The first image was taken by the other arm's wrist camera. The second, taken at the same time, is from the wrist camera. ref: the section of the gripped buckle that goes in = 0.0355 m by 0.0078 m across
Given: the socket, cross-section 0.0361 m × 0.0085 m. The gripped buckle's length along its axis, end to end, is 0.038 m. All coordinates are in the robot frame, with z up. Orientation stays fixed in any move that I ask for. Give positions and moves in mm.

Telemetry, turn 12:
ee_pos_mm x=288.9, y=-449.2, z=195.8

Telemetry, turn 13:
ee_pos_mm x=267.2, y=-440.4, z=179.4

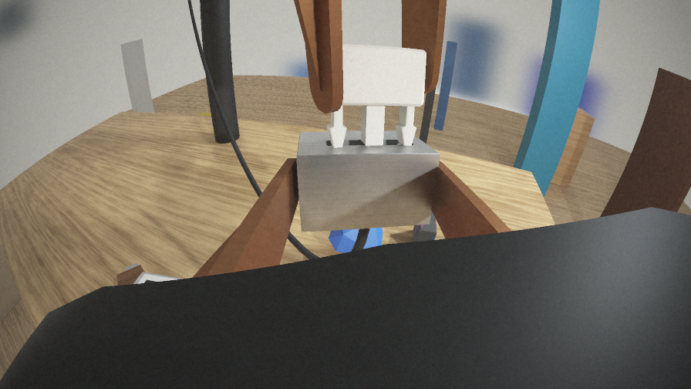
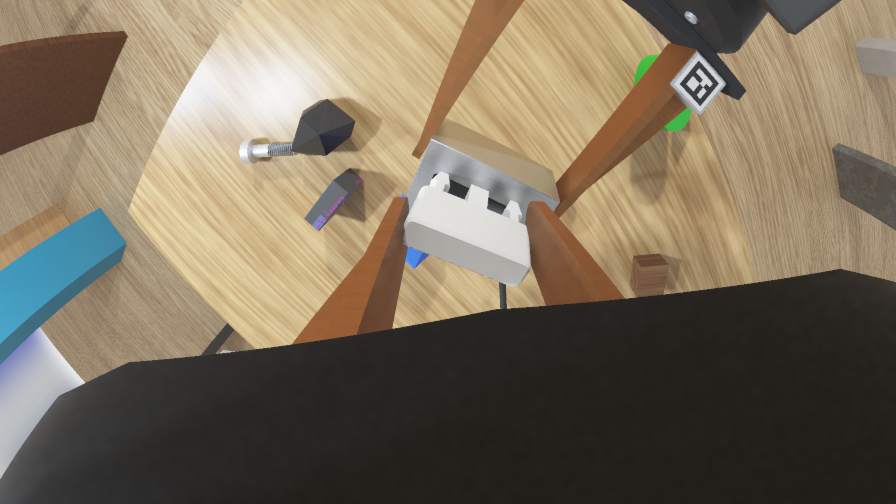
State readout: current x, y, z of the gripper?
x=267.2, y=-440.4, z=179.4
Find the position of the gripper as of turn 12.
x=288.9, y=-449.2, z=195.8
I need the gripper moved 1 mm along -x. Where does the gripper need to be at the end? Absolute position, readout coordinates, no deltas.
x=266.2, y=-440.4, z=179.4
